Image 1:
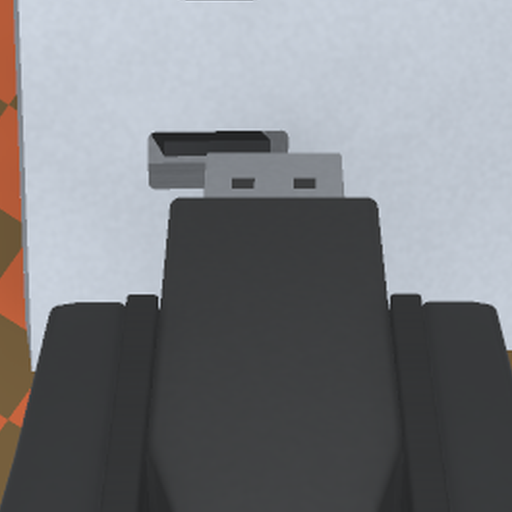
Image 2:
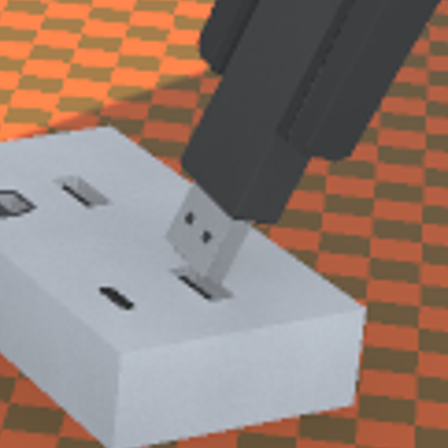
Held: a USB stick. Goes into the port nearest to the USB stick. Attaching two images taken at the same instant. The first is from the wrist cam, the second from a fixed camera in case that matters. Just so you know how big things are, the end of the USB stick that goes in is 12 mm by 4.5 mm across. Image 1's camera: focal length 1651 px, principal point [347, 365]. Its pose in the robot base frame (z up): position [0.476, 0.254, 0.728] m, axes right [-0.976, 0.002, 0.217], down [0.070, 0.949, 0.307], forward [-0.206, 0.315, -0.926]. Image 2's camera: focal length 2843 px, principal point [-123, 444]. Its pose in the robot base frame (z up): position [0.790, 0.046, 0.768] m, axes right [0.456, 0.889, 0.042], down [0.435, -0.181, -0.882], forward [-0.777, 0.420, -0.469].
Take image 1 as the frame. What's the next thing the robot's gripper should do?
Swing the USB stick's back end 10° right and 17° up in the image, pivoting on its tip. Twist it 2° clockwise, as seen from its back end. Shift the USB stick 4.7 mm left and 1.1 mm up in the image. Then push it straight in.
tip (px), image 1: [274, 173]
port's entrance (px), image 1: [218, 159]
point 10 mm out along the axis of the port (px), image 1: [236, 182]
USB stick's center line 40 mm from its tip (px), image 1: [275, 453]
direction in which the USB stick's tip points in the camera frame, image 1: [-0.04, -0.59, 0.81]
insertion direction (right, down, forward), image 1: [-0.22, -0.31, 0.93]
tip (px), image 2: [193, 260]
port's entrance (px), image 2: [202, 283]
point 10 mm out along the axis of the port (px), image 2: [208, 224]
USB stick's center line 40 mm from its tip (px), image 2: [307, 38]
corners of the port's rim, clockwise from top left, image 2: [167, 269], [195, 264], [237, 296], [209, 301]
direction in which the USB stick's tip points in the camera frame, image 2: [-0.38, 0.81, 0.45]
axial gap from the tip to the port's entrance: 1.7 mm
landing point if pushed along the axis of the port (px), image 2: [192, 270]
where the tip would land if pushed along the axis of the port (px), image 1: [270, 169]
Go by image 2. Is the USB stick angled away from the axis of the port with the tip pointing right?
no
